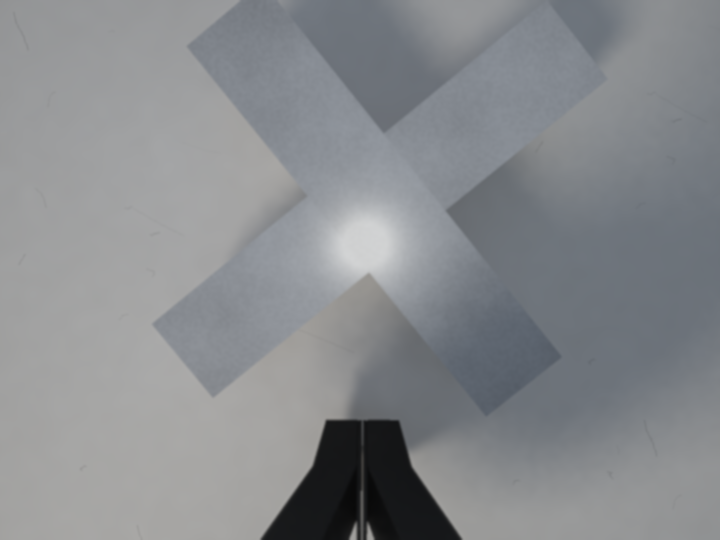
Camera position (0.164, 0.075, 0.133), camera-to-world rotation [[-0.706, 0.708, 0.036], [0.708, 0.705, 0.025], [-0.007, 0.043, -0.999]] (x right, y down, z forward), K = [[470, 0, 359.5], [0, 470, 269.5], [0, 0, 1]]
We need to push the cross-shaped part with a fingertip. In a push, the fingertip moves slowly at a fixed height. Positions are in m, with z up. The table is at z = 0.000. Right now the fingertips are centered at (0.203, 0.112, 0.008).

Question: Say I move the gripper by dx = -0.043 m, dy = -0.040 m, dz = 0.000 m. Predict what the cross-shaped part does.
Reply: It slides along with almost no turn.
